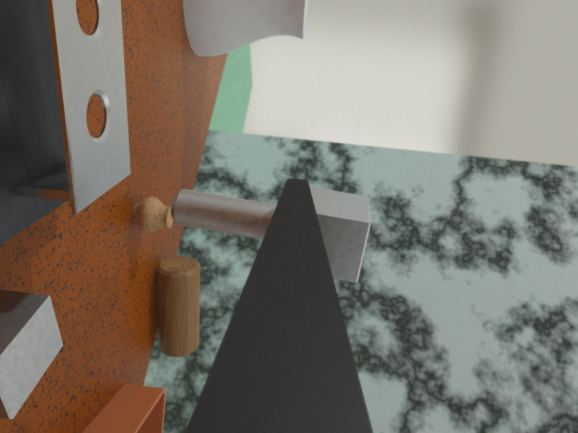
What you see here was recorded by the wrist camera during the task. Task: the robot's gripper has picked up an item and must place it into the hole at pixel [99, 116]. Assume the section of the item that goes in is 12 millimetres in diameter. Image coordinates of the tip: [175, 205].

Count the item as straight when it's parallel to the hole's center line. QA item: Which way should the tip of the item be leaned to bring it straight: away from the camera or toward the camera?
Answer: The tip should be leaned 2° toward the camera.
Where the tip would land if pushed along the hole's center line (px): [121, 200]
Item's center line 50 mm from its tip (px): [324, 231]
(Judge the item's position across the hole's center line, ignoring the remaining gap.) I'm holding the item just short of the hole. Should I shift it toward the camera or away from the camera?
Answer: I should shift it toward the camera.
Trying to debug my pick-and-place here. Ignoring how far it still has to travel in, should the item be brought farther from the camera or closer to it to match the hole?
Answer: Closer
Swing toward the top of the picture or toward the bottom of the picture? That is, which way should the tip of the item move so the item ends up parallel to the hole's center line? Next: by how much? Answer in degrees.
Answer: Down, 3°
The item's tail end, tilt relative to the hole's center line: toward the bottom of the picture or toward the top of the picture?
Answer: Down
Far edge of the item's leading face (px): [179, 205]
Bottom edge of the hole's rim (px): [97, 138]
